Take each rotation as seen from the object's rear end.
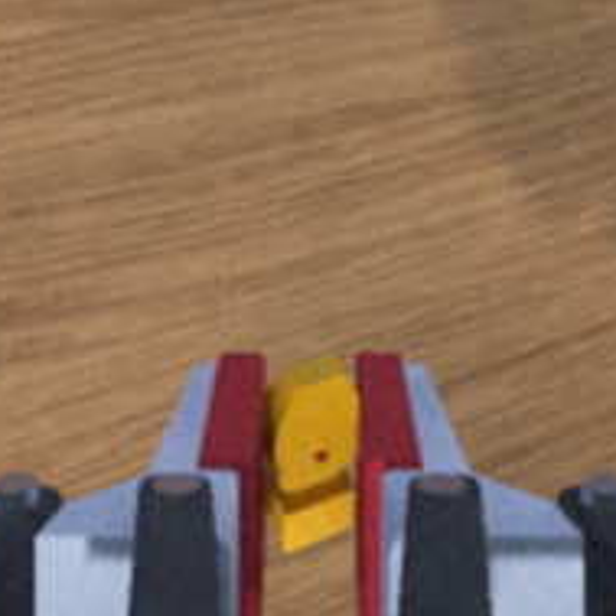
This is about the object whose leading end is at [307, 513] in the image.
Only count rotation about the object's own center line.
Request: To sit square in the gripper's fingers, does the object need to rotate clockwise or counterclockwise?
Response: clockwise
